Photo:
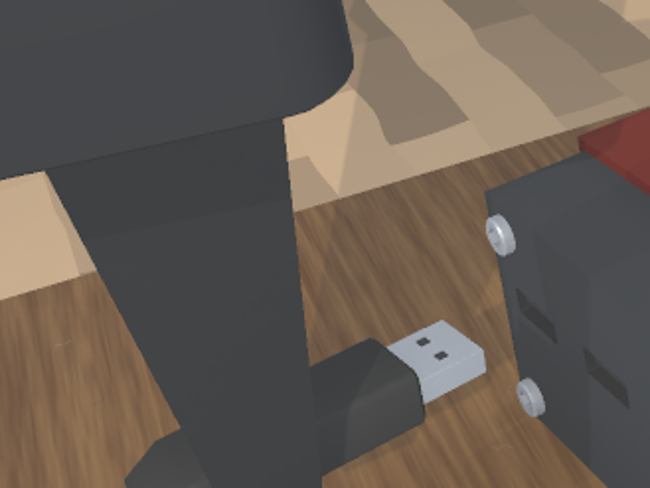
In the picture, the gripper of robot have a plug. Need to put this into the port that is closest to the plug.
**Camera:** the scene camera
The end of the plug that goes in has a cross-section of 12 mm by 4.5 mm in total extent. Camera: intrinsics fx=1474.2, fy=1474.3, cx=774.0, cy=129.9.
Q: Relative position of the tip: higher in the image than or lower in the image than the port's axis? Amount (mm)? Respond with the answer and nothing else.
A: higher, 1 mm

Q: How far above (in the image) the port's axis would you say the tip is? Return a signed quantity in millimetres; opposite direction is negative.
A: 1

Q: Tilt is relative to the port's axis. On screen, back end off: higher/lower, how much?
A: Lower, 2°

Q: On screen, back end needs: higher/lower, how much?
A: Higher, 2°

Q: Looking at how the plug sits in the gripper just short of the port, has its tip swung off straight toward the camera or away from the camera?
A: Its tip has swung 6° away from the camera.

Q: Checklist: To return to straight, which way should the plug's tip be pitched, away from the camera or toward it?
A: The tip should be pitched 6° toward the camera.
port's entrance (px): (536, 315)
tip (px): (465, 344)
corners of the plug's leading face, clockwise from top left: (442, 318), (484, 348), (487, 372), (446, 341)
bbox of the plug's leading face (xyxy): [442, 318, 487, 372]
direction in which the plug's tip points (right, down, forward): [0.73, -0.34, 0.59]
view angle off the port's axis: 71°
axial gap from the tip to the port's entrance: 13 mm
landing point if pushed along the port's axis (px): (534, 313)
